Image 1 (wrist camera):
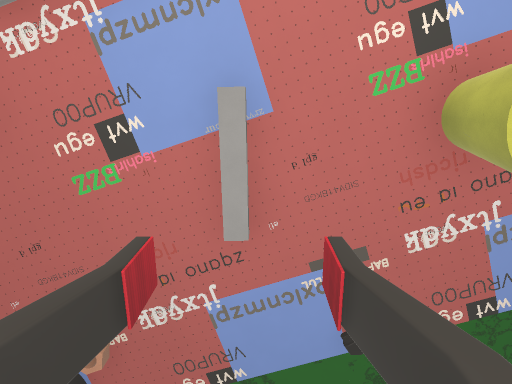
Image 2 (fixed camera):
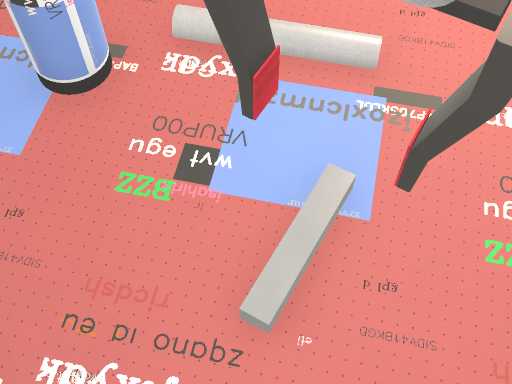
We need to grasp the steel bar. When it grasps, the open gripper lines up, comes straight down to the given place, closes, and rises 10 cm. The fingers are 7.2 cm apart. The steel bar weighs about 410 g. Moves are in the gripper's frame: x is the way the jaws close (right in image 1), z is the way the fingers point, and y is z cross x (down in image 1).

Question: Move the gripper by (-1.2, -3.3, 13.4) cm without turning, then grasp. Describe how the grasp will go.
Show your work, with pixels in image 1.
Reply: Open fingertips: (189, 147) and (279, 147)
Their height above the table: 2.8 cm
Way in: clear.
Between the pads: nothing. They close 1.0 cm short of it.
Answer: The fingers miss it, and close on air.

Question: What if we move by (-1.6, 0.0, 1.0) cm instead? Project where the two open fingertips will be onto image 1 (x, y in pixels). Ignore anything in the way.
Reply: (128, 250) and (284, 250)

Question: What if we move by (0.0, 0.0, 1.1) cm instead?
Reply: (163, 249) and (318, 249)
